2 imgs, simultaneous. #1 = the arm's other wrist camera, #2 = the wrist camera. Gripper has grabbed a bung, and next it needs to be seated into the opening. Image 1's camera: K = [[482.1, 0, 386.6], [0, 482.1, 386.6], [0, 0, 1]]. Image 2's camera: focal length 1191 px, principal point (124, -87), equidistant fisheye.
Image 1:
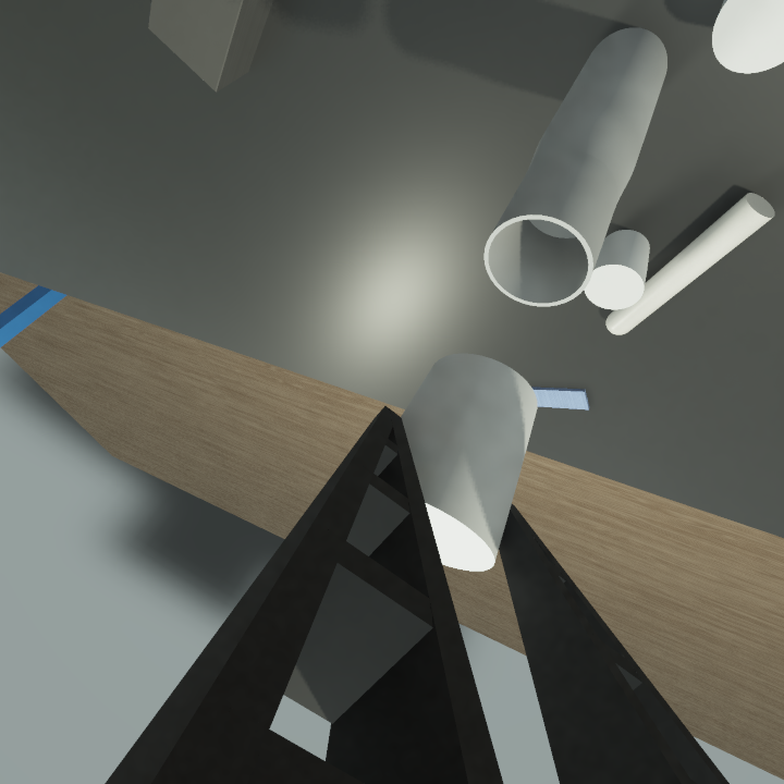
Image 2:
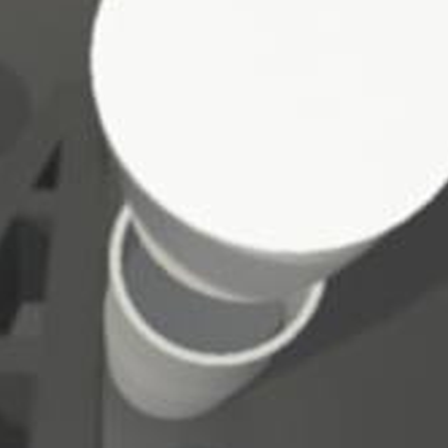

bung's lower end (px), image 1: (481, 393)
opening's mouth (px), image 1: (535, 264)
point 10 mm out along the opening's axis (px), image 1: (526, 284)
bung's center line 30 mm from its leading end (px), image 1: (434, 499)
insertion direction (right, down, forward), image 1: [0.44, -0.72, 0.53]
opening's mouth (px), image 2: (219, 258)
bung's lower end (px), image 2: (250, 179)
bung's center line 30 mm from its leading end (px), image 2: (281, 87)
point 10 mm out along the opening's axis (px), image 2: (224, 245)
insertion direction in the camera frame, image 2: [0.00, 0.45, 0.89]
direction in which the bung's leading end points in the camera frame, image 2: [0.01, 0.46, 0.89]
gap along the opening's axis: 53 mm
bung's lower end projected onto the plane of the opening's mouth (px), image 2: (214, 263)
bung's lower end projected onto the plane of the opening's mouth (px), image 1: (539, 264)
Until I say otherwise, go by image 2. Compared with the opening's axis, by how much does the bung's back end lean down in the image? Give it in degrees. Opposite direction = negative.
-0.9
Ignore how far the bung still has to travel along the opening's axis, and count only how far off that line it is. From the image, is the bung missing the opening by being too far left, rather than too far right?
Yes
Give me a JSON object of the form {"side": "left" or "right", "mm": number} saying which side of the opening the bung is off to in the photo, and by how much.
{"side": "left", "mm": 1}
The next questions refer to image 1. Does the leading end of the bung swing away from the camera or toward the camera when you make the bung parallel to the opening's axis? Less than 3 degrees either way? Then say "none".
none
